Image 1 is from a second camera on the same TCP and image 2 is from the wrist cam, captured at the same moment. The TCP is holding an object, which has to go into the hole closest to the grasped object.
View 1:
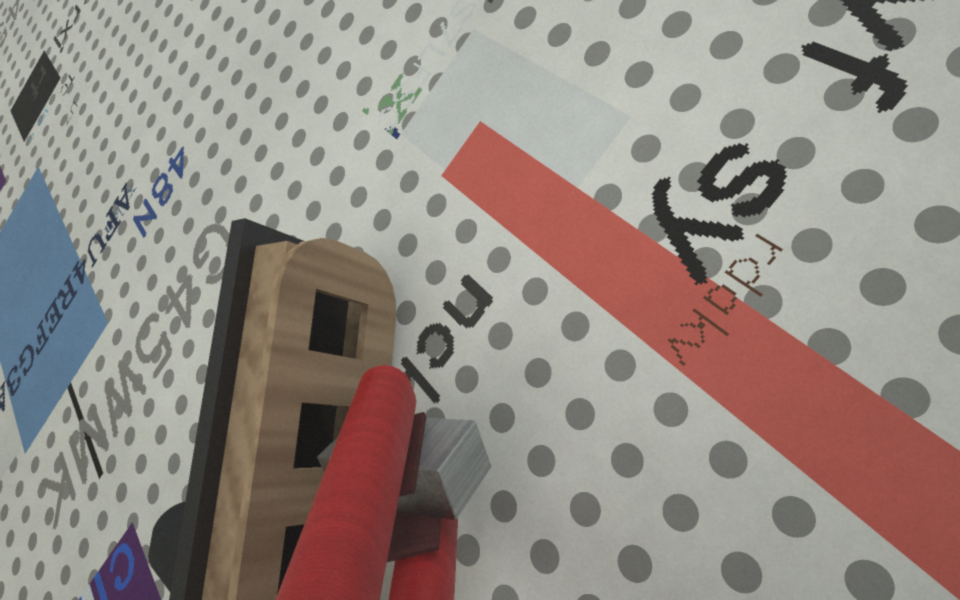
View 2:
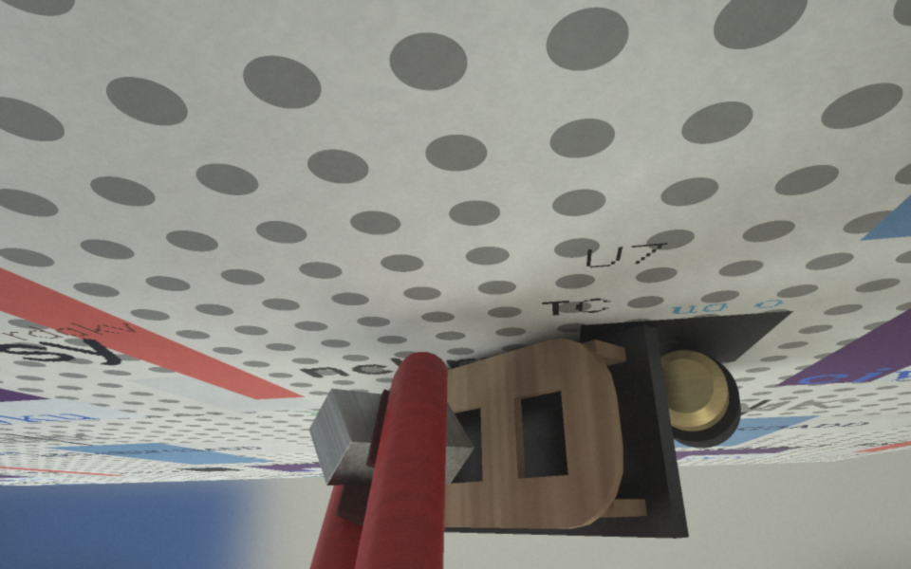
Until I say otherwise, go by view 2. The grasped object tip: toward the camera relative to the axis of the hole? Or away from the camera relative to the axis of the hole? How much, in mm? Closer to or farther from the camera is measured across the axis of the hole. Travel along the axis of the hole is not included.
toward, 3.6 mm
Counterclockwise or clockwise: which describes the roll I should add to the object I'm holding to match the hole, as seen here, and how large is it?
Clockwise, 39°.
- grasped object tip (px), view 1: (349, 455)
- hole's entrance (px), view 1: (327, 436)
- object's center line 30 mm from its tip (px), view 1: (465, 468)
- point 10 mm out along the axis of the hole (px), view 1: (361, 438)
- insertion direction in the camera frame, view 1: [-0.86, 0.07, 0.51]
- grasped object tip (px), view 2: (448, 441)
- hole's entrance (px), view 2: (462, 445)
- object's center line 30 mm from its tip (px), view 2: (329, 435)
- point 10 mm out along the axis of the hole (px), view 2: (429, 442)
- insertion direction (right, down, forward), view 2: [0.76, 0.24, 0.60]
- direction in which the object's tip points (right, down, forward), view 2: [0.76, 0.22, 0.61]
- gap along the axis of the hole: 7.1 mm
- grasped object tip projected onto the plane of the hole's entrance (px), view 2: (472, 443)
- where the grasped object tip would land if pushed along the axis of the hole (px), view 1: (325, 453)
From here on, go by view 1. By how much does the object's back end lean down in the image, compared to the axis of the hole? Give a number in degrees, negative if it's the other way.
0
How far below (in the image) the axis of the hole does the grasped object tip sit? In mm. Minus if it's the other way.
+3.6
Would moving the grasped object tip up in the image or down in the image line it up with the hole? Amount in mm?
up, 3.6 mm
